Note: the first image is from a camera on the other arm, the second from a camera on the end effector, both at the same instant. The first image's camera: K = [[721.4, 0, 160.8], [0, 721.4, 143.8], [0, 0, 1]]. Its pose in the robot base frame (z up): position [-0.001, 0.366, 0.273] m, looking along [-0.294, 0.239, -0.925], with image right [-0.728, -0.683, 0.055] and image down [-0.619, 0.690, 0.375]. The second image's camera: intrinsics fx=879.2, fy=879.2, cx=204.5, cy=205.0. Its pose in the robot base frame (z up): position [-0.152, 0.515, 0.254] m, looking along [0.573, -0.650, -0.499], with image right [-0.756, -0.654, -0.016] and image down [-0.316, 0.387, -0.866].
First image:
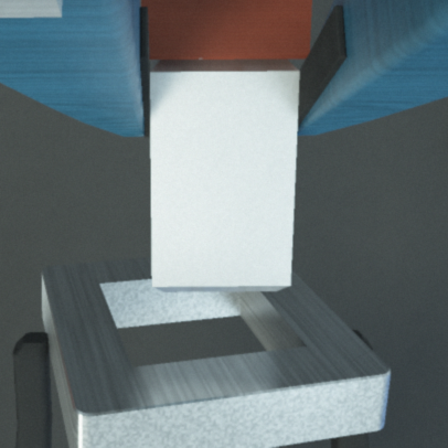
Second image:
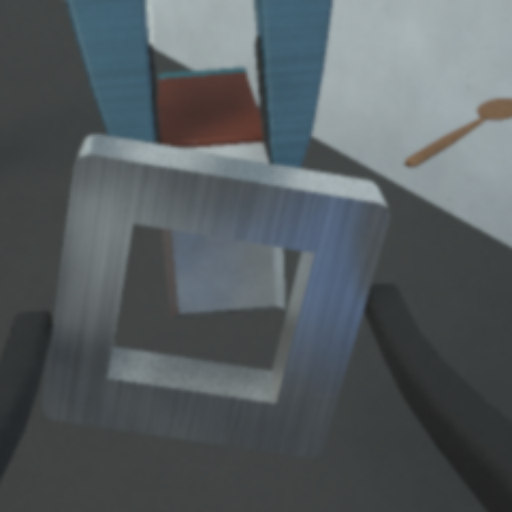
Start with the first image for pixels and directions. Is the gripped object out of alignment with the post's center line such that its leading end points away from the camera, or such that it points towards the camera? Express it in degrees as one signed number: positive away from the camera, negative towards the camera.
0

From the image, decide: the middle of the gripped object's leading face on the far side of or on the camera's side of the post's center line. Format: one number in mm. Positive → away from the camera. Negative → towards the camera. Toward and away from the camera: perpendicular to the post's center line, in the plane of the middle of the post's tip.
-0.3

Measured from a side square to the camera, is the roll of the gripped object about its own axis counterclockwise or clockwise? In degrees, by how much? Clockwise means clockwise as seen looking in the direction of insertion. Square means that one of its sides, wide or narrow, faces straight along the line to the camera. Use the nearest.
clockwise, 19°

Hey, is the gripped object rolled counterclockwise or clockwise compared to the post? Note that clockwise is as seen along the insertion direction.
clockwise

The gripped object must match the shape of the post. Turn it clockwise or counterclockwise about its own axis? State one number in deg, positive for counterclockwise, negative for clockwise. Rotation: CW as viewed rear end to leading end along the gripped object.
14

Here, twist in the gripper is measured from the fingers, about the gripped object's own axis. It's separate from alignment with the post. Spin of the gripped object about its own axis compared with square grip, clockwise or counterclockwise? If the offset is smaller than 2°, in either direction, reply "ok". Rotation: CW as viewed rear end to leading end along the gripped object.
clockwise

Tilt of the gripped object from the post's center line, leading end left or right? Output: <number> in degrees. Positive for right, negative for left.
2
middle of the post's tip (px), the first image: (215, 268)
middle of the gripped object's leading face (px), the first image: (195, 312)
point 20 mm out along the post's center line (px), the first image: (214, 365)
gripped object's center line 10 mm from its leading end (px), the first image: (193, 360)
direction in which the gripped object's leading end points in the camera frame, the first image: [0.03, -0.97, -0.26]
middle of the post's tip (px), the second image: (224, 266)
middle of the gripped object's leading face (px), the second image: (207, 288)
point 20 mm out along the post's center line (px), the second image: (231, 317)
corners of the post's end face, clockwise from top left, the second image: (171, 224), (272, 216), (276, 305), (179, 313)
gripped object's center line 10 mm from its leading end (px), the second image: (207, 316)
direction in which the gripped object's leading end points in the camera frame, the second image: [0.00, -0.39, 0.92]
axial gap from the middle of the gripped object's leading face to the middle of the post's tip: 8.9 mm
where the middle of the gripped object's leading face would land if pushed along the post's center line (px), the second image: (205, 267)
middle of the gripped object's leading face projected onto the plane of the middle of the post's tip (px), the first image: (195, 268)

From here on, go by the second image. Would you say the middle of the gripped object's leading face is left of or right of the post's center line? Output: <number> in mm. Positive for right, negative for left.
-3.7
